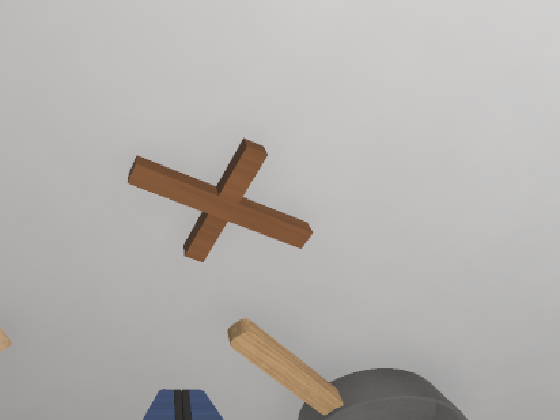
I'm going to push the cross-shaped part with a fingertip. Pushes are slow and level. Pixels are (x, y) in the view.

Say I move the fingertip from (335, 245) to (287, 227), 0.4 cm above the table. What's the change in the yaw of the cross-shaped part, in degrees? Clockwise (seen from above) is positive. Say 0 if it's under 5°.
0
